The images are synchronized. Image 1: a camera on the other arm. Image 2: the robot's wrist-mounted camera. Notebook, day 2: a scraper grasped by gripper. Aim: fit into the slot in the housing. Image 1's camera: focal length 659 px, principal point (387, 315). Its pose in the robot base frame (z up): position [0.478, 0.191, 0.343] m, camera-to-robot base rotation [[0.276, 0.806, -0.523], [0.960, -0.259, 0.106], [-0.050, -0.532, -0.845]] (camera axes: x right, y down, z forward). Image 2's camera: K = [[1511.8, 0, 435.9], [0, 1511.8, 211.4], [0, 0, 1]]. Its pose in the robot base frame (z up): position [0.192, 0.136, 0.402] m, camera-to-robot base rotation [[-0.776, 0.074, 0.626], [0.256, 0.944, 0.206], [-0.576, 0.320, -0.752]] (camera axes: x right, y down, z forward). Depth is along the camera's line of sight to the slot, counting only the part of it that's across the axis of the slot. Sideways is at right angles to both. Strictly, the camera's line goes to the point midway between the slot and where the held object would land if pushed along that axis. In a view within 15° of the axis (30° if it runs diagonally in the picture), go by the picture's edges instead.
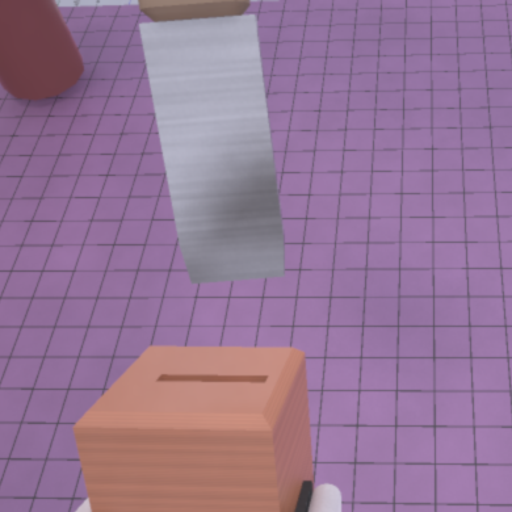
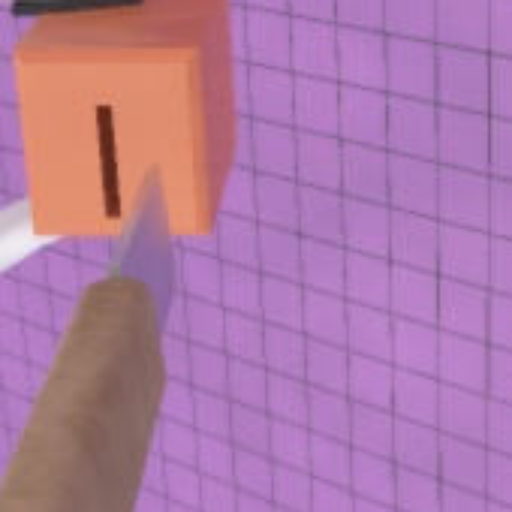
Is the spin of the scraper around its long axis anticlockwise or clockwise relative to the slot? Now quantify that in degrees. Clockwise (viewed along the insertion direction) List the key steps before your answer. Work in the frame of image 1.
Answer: Across its tip, its midline runs from (192, 283) to (284, 275)
Matched to the slot, that would run from (193, 282) to (284, 277)
So it's rolled about 5° anticlockwise
=> 5 degrees anticlockwise
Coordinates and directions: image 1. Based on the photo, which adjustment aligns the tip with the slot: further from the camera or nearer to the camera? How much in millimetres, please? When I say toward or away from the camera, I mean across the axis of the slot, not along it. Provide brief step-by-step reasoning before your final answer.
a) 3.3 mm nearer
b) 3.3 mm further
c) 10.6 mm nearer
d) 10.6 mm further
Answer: Image 1: tip at (238, 279), slot at (212, 378)
Image 2: tip at (165, 217), slot at (108, 163)
Let g be the gap along the axis, d the offset away from image 1's camera, and s the offset to the right in image 1
s ≈ 7.4 mm
In image 1 it looks 19.4 mm out along the axis: 0.9 g + 0.44 d - 0.01 s = 19.4
In image 2 it looks 4.1 mm out along the axis: 0.4 g - 0.67 d + 0.62 s = 4.1
Solving: g = 16.5 mm, d = 10.6 mm
=> c
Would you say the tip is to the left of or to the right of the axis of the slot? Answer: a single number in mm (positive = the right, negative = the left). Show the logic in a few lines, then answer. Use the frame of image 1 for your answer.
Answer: Tip at (238, 279), slot at (212, 378)
Gap along the axis ≈ 16.6 mm
Pushed straight in, it lands at (246, 352)
Its miss has a component of 36.6 px to the right
Scale that way ≈ 4.96 px/mm
Offset = 36.6 / 4.96 = 7.4 mm
=> 7.4
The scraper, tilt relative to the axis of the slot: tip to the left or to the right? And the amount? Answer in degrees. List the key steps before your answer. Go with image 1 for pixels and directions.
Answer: Tip at (238, 279)
50 mm back along its center line: (197, 15)
If it were straight, that would be at (210, 14)
The difference has a component of 13.1 px to the left
At about 5.72 px/mm, that's 13.1 / 5.72 = 2.3 mm
Its back end leans asin(2.3 / 50) = 3° that way, so its tip points to the right
=> 3 degrees right
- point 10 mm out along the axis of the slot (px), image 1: (206, 332)
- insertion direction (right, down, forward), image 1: [0.02, 0.93, 0.37]
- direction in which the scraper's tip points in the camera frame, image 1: [0.07, 0.94, 0.33]
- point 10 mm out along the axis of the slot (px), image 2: (98, 184)
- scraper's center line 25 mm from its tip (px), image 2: (147, 271)
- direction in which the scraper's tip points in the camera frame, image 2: [-0.05, -0.34, 0.94]
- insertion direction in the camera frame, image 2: [-0.02, -0.39, 0.92]
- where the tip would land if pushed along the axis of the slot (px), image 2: (178, 181)
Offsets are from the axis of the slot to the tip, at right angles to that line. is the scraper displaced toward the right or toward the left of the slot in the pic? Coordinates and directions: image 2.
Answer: toward the right
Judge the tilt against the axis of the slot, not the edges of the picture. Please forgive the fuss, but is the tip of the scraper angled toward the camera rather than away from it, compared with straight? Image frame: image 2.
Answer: No
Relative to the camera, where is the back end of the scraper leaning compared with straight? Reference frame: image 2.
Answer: Toward the camera
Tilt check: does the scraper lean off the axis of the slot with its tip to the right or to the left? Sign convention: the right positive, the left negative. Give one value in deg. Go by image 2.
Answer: 0
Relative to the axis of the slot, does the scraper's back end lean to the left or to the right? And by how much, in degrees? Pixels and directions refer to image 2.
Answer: 0 degrees
